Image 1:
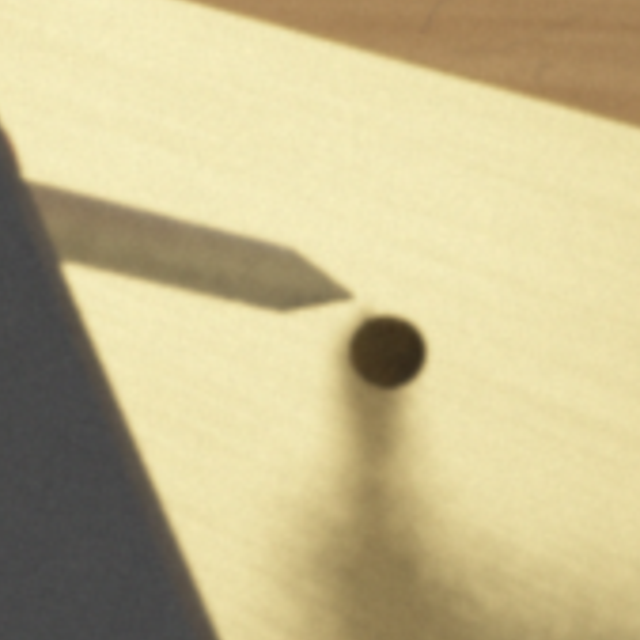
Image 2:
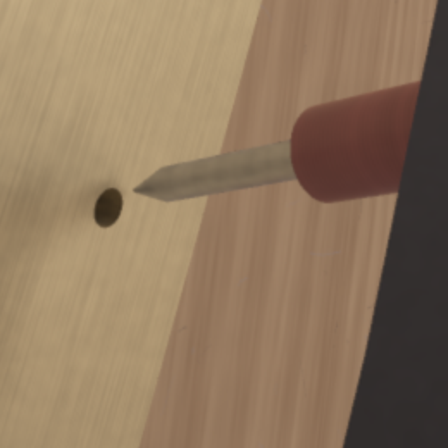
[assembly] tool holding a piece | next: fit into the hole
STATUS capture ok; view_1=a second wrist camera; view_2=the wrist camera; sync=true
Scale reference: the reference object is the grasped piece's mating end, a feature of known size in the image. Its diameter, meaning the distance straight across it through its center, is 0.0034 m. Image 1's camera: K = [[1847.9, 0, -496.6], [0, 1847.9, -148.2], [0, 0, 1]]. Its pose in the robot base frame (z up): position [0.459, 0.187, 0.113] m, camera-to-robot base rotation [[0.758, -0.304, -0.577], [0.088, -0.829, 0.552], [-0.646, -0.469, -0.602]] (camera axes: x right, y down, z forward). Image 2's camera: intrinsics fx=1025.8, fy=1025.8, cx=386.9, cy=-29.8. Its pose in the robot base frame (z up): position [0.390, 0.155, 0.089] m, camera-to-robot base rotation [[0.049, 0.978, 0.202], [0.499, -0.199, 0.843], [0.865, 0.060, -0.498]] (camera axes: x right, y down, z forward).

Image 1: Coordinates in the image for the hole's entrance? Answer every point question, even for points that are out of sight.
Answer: (387, 351)
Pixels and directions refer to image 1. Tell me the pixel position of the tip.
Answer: (351, 296)
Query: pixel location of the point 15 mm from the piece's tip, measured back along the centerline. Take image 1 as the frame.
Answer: (138, 243)
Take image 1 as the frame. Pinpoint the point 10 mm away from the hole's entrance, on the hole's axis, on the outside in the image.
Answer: (310, 285)
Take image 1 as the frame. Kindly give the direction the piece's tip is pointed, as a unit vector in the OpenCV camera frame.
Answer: [0.86, 0.27, 0.43]
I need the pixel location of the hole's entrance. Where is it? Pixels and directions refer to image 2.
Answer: (108, 207)
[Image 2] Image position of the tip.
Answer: (135, 190)
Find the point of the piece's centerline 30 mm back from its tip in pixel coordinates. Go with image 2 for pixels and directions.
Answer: (359, 146)
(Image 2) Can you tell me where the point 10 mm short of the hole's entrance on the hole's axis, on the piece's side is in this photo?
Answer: (187, 226)
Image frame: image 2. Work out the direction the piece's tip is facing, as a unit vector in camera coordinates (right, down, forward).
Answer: [-0.75, 0.25, 0.61]
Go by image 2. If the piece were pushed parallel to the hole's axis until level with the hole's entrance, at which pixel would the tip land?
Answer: (126, 188)
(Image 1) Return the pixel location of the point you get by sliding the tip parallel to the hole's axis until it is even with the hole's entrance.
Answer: (359, 303)
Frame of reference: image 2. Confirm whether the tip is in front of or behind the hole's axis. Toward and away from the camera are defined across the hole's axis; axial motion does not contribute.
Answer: Behind
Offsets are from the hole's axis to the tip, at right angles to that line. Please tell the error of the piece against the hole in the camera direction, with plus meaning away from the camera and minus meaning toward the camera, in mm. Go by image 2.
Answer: +1.7 mm
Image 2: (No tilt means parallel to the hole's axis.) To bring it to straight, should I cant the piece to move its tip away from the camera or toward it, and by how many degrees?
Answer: Tip toward the camera, 15°
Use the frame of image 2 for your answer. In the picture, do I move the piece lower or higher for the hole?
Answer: Move it lower in the picture.
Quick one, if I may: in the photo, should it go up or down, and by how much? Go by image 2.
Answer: Down, 2.2 mm
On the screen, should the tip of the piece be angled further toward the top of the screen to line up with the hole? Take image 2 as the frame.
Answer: Yes
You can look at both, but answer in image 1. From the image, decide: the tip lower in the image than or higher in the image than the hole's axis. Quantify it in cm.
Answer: Higher, 0.27 cm
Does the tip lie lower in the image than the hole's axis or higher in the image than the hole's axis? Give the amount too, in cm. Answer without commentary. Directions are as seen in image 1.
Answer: Higher, 0.27 cm
